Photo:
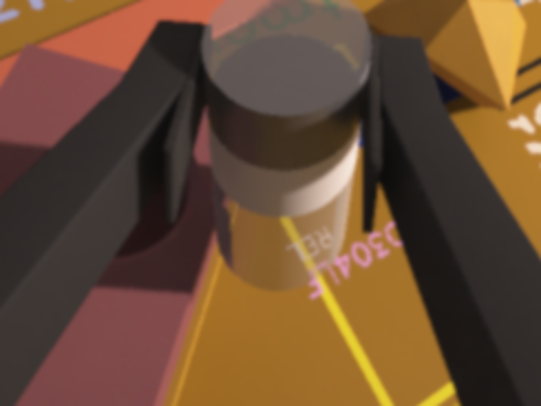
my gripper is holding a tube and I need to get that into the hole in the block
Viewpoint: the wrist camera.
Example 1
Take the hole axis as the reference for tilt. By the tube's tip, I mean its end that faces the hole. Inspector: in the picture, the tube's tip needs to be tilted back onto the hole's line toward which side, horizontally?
Left

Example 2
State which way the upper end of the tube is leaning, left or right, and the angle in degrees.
Left, 7 degrees

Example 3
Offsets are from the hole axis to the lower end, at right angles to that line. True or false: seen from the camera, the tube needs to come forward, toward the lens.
False

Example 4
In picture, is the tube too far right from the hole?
Yes

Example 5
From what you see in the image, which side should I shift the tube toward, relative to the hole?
The left

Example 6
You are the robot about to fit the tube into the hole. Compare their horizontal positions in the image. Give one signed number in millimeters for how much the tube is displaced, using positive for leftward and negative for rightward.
-34 mm
